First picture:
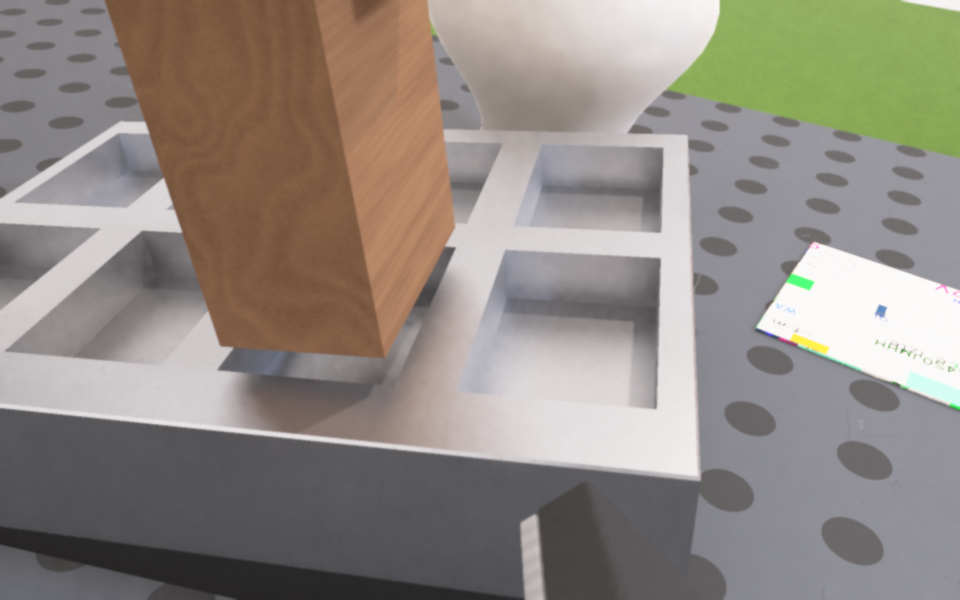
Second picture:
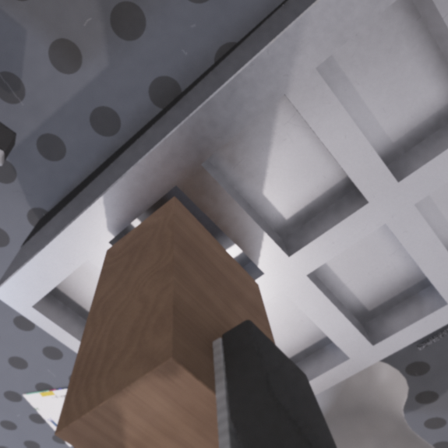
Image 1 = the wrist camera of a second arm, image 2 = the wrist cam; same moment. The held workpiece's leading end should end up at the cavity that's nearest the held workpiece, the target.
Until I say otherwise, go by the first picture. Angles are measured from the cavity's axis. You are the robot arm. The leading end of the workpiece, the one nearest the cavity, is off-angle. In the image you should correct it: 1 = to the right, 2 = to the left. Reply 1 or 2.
2
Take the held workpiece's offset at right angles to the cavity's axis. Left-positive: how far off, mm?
-0.7 mm
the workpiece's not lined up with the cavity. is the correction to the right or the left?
to the left
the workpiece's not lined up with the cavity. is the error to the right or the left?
to the right
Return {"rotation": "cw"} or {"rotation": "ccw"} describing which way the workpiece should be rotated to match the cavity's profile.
{"rotation": "ccw"}
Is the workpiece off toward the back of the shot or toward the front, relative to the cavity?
Toward the front
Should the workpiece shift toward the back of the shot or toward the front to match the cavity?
Toward the back
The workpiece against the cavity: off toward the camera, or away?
toward the camera
